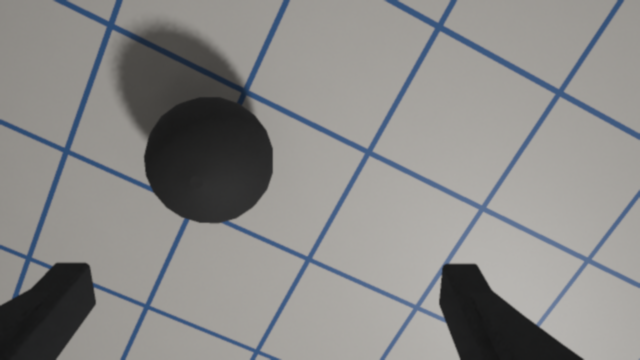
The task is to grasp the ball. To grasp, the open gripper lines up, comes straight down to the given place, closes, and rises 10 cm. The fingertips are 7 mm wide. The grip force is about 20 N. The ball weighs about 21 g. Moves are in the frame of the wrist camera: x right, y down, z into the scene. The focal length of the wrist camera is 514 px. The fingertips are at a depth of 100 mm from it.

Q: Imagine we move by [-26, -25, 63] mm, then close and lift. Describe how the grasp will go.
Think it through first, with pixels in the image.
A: Open fingertips: [97, 163] and [309, 164]
Their height above the table: 23 mm
Way in: clear.
The fingers overlap it by 17 mm from their tips.
Width at the pads: 39 mm
Once gripped, the pads press on it about 10° from head-on.
Weight: about 21 g
Center of mass: [210, 160], 0 mm horizontally from the middle of where it's gripped
The pads can hold that.
Answer: It's held firmly, and lifts cleanly.

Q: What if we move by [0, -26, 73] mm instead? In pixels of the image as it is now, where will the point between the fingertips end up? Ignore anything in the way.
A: [289, 162]

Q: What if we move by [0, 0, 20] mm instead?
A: [276, 266]

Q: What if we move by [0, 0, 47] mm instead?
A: [284, 250]

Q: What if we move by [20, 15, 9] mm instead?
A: [364, 346]
